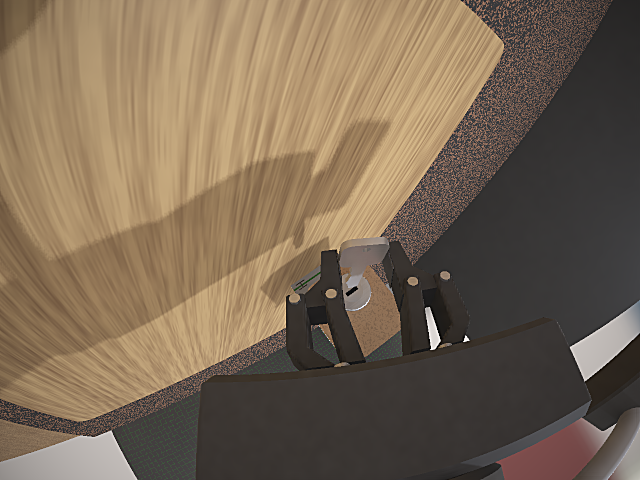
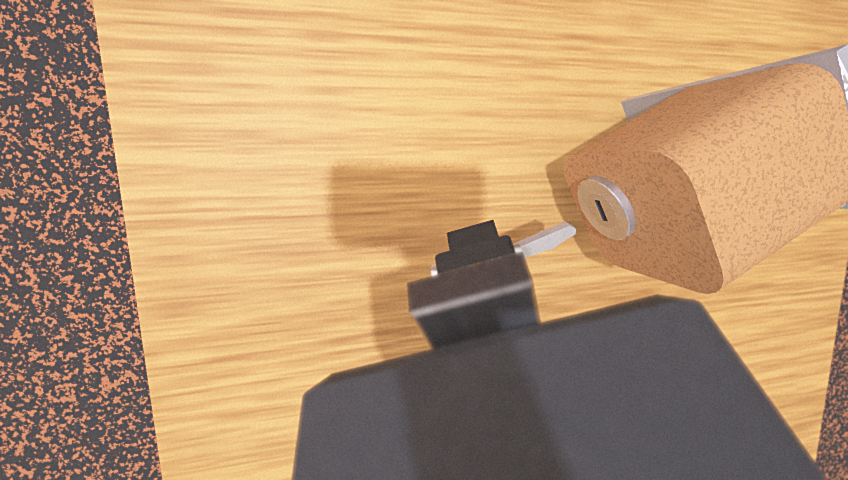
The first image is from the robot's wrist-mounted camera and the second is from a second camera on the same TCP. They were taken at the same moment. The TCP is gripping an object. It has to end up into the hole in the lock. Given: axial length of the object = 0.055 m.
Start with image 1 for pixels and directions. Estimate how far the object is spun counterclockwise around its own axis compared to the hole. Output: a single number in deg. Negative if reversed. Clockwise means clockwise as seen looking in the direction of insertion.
-28

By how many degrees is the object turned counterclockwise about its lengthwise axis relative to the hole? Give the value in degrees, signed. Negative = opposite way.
-28

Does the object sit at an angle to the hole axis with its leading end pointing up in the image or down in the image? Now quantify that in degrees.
down, 6 degrees

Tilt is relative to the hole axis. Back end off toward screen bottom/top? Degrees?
Toward screen top, 6°

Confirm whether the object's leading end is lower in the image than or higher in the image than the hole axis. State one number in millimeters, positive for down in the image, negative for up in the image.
-0.5

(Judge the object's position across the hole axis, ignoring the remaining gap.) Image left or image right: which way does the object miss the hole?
Image left

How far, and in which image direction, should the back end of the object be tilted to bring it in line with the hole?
6° to the left

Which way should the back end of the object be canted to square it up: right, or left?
It should be canted left.
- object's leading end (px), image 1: (349, 285)
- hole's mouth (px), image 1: (351, 291)
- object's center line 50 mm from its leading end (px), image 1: (365, 246)
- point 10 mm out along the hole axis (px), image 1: (352, 287)
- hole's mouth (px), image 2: (601, 210)
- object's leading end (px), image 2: (573, 229)
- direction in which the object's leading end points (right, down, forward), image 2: [0.92, -0.37, 0.15]
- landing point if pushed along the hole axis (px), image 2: (599, 213)
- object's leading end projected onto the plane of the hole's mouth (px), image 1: (349, 290)
